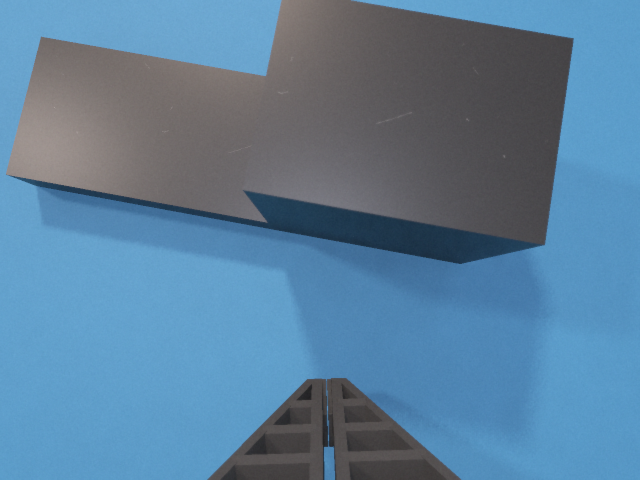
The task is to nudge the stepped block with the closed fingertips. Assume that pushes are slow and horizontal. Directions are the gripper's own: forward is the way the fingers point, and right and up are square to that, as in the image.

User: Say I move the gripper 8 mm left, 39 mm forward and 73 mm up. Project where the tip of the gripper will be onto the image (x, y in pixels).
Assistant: (294, 126)

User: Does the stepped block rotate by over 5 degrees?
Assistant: Yes

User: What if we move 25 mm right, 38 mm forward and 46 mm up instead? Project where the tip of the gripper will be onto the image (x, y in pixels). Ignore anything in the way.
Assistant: (394, 207)

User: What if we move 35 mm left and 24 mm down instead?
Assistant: (218, 460)
